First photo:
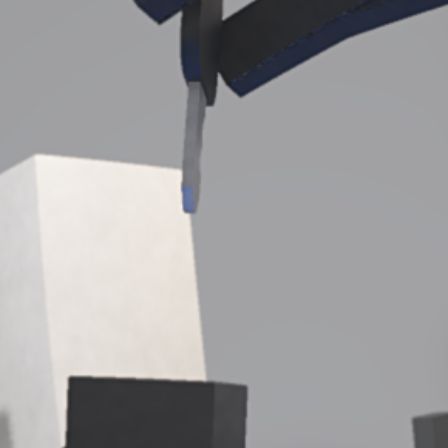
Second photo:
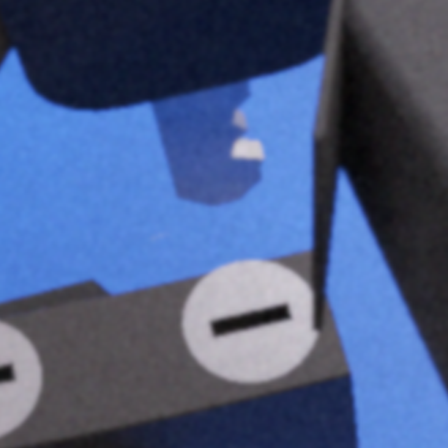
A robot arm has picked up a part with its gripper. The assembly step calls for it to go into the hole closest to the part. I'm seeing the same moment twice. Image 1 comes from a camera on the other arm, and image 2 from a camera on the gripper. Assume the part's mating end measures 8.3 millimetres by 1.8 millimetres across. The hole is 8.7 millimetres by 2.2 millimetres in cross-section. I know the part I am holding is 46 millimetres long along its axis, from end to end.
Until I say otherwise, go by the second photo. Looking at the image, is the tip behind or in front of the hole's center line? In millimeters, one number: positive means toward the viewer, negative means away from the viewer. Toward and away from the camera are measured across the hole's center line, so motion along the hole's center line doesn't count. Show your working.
The second photo: tip at x=223, y=195, hole at x=250, y=320
The first photo: tip at x=189, y=212, hole at x=186, y=381
Let g be the gap along the axis, d the offset away from the second photo's camera, and s the offset to the right in the second photo
s ≈ 0.1 mm
In the second photo it looks 11.7 mm out along the axis: 0.41 g + 0.91 d = 11.7
In the first photo it looks 26.1 mm out along the axis: 1.0 g - 0.01 s = 26.1
Solving: g = 26.1 mm, d = 1.1 mm
Answer: -1.1
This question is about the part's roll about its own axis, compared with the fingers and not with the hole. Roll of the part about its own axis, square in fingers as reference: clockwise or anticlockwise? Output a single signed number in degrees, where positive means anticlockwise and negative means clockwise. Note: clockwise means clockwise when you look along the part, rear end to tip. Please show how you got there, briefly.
Across its tip, its midline runs from x=210, y=198 to x=236, y=192
Square in the fingers, that would run from x=210, y=195 to x=237, y=196
So it's rolled about 18° anticlockwise
Answer: 18
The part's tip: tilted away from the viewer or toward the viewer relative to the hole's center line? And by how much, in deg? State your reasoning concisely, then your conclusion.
If it were straight, the part would be seen about 29° from end-on
It's seen about 29° from end-on
Its rear end leans 29 - 29 = 0°
Answer: 0°
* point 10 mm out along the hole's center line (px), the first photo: x=189, y=315
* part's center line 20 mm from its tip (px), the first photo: x=197, y=90
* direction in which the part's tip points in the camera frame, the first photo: [-0.05, 1.00, 0.03]
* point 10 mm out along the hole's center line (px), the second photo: x=241, y=280
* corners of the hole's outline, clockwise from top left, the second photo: x=208, y=320, x=288, y=301, x=293, y=319, x=212, y=338
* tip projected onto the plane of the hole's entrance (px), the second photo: x=249, y=311
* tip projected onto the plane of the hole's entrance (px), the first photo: x=179, y=381
